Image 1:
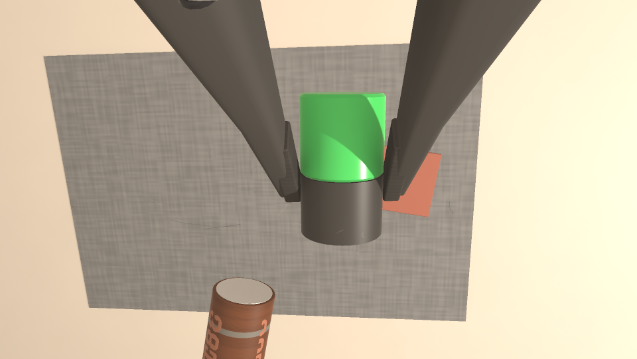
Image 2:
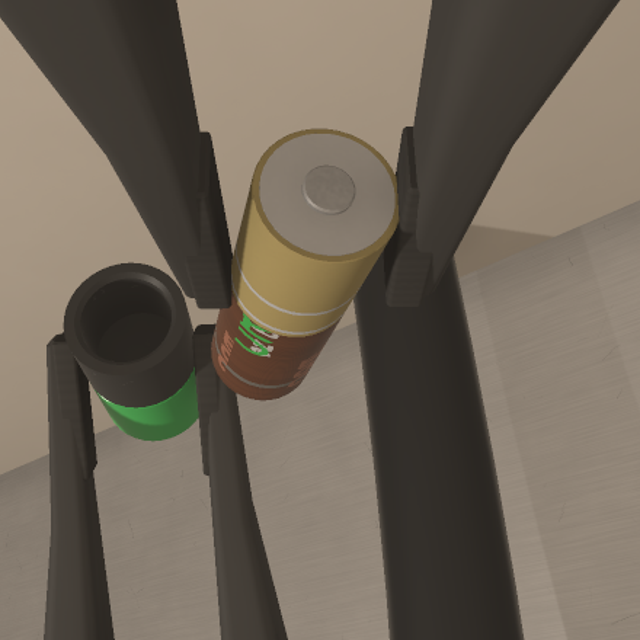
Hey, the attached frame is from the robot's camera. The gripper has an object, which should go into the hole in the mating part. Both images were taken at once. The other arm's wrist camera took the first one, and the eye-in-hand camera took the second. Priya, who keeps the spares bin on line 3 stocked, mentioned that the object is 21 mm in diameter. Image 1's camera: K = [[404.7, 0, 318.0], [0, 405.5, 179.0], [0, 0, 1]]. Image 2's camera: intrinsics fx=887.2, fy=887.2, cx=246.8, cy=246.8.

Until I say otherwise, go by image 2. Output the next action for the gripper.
Swing the object's rear end 8° to the left and 8° further from the camera, pivoting on its leading end. Move the object 27 mm to the left and 25 mm further from the camera. Then guide it straight in.
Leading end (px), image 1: [244, 290]
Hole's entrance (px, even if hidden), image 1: [341, 229]
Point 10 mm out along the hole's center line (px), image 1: [340, 255]
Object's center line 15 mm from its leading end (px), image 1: [238, 330]
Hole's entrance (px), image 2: [125, 317]
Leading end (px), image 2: [261, 351]
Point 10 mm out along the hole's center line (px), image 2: [116, 297]
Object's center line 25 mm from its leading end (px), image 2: [279, 308]
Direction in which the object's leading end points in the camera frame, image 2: [-0.12, 0.42, 0.90]
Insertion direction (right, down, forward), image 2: [0.07, 0.50, 0.86]
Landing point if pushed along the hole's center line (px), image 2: [265, 379]
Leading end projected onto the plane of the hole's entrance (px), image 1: [242, 247]
